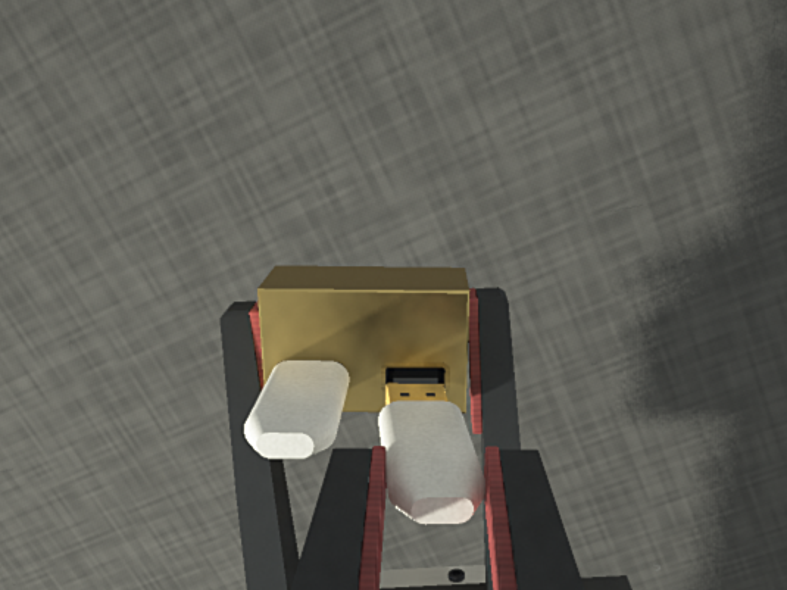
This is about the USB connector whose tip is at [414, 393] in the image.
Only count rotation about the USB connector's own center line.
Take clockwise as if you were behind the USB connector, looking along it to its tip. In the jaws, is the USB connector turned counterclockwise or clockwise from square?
Clockwise
